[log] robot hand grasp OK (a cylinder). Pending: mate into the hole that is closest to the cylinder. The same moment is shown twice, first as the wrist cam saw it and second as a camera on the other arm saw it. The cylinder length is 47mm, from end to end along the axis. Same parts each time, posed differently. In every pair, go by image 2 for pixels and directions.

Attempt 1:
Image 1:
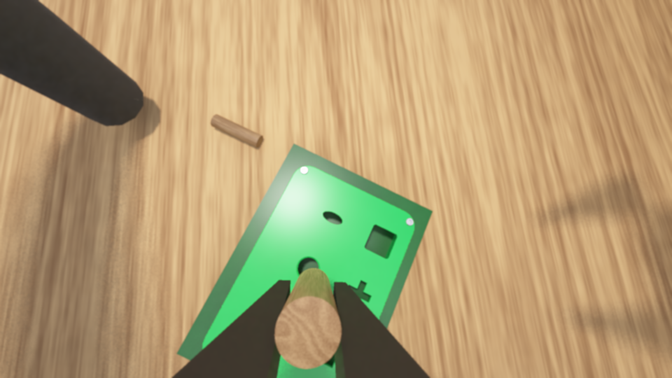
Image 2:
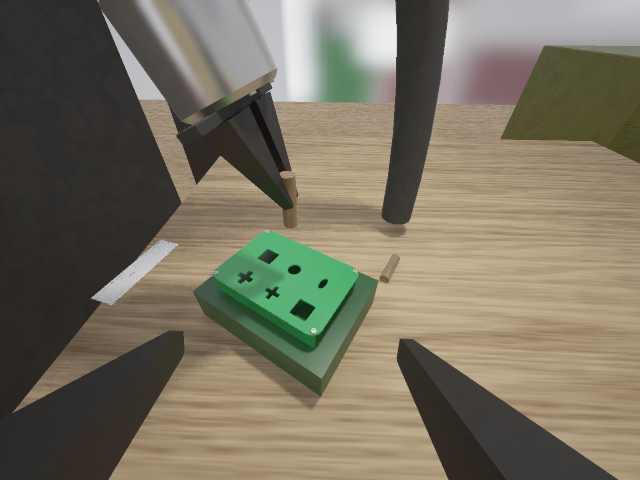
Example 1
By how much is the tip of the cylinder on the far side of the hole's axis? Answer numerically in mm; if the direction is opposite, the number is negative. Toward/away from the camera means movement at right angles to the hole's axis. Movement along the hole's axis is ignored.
-4.1

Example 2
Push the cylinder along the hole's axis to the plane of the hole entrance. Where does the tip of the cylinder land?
[295, 272]

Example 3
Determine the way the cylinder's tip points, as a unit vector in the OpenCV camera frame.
[-0.01, 0.76, 0.65]

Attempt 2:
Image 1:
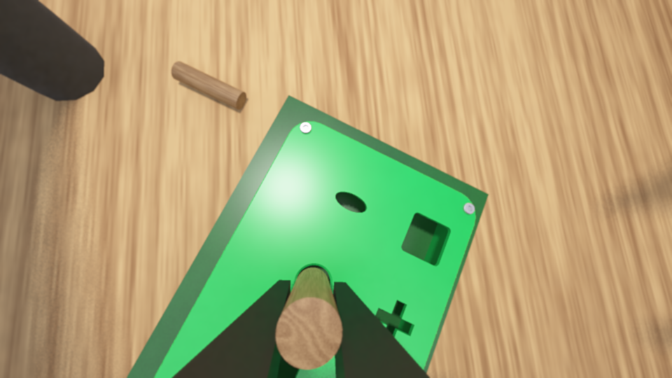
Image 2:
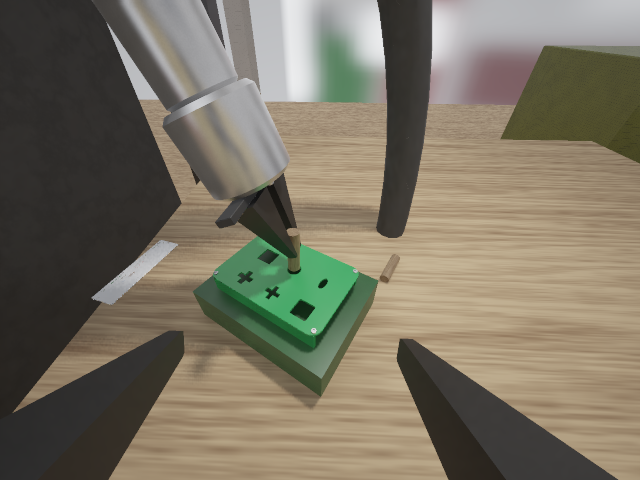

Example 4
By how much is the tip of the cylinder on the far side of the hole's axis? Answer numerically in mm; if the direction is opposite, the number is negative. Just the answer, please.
0.4

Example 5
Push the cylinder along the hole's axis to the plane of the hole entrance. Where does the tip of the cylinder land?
[294, 268]

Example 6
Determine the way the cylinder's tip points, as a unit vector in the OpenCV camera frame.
[-0.04, 0.76, 0.65]

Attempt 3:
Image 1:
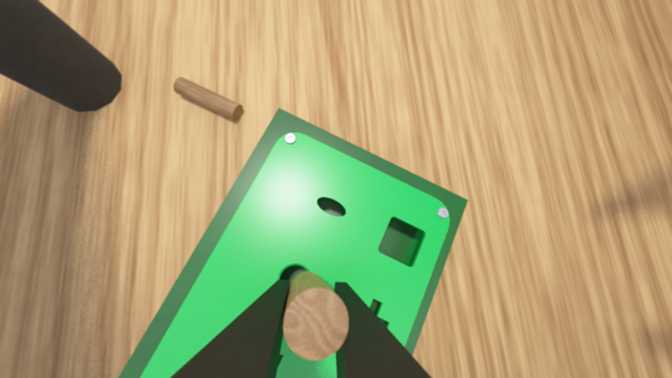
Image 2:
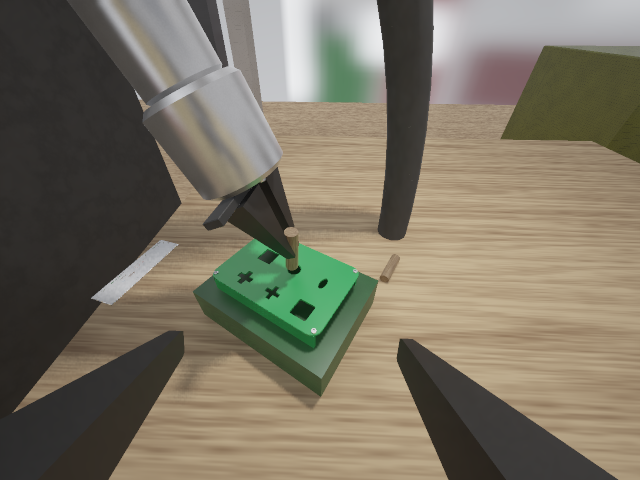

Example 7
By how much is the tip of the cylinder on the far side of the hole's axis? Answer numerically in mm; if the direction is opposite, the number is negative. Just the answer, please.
-5.2

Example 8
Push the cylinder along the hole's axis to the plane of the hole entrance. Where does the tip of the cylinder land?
[292, 273]

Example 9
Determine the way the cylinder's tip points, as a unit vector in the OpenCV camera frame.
[-0.06, 0.70, 0.71]
